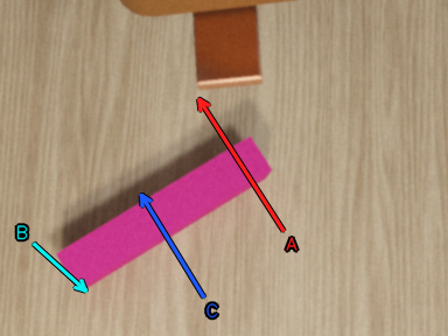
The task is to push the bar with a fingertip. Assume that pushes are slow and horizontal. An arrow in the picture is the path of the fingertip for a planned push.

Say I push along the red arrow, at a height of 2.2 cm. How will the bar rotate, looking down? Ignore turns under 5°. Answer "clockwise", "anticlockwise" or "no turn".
anticlockwise
